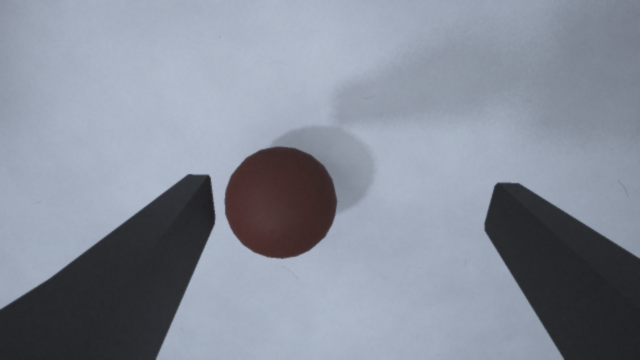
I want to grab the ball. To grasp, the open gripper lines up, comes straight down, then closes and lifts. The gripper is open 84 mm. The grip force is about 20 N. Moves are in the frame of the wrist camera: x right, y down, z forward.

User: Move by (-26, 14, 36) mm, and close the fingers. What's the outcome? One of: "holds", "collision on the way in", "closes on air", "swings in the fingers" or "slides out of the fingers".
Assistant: slides out of the fingers
